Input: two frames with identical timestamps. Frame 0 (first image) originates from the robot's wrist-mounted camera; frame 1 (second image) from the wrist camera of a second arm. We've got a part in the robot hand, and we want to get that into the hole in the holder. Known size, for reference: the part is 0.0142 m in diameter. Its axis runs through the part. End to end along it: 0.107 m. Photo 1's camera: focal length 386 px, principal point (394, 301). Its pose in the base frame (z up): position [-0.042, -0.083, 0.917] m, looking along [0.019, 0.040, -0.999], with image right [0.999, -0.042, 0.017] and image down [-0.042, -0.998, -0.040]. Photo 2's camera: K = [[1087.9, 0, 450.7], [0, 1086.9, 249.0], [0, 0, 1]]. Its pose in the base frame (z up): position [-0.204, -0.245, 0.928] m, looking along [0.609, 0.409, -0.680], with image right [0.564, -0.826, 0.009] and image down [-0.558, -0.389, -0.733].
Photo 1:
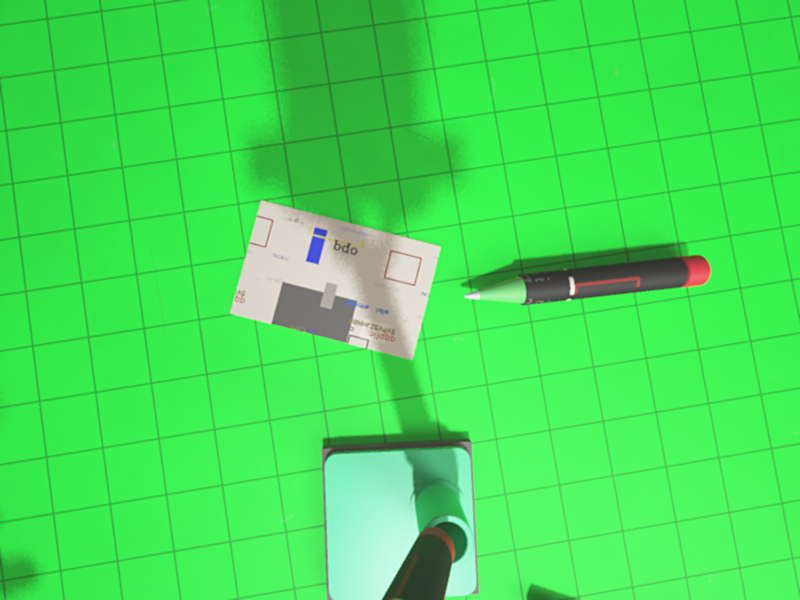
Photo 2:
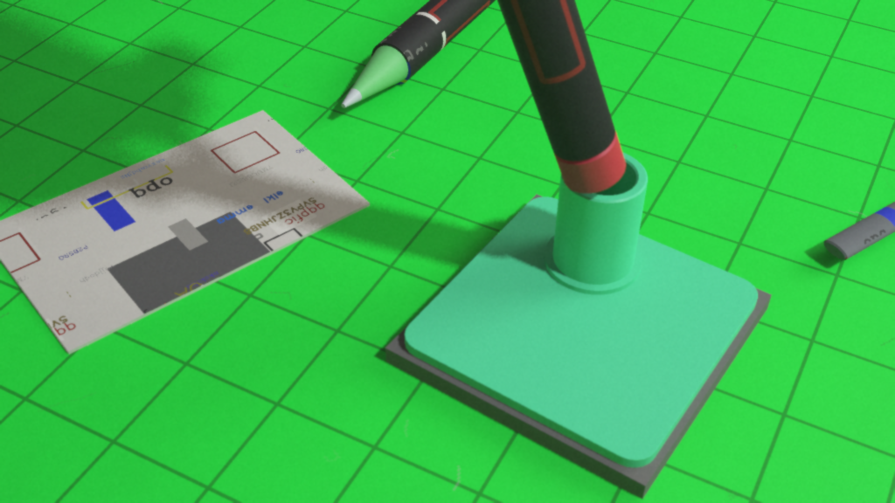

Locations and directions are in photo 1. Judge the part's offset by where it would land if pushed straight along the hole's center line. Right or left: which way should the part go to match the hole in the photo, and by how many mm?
Right, 4.9 mm

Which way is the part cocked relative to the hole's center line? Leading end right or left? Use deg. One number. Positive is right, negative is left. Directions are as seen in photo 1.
9.7

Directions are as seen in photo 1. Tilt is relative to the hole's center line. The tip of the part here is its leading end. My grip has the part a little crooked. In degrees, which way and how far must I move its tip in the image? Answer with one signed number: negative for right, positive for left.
9.7°

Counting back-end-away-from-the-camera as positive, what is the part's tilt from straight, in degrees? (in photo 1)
-17.5 degrees

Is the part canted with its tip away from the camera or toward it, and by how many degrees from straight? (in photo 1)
Tip away from the camera, 17.5°
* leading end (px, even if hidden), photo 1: (434, 548)
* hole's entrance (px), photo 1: (447, 542)
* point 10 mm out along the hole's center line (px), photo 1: (451, 559)
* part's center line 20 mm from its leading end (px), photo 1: (426, 568)
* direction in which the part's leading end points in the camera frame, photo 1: [0.22, 0.29, 0.93]
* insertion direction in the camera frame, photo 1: [-0.02, 0.04, 1.00]
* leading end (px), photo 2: (595, 173)
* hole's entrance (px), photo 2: (604, 173)
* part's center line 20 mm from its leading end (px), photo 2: (572, 106)
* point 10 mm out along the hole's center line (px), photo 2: (609, 138)
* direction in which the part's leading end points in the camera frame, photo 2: [0.33, 0.67, 0.67]
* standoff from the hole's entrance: 0.33 cm
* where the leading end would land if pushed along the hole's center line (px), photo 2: (593, 185)
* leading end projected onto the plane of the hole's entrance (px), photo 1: (433, 543)

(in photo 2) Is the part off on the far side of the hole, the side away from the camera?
No

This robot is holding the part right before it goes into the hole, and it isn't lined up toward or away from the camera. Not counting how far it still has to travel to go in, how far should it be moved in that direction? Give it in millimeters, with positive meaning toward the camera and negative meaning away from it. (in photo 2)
-4.6 mm

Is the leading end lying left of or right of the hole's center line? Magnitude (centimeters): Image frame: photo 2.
0.20 cm left

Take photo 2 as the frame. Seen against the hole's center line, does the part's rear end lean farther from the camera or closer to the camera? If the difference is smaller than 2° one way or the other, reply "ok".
closer

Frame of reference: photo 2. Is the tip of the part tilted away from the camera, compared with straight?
Yes
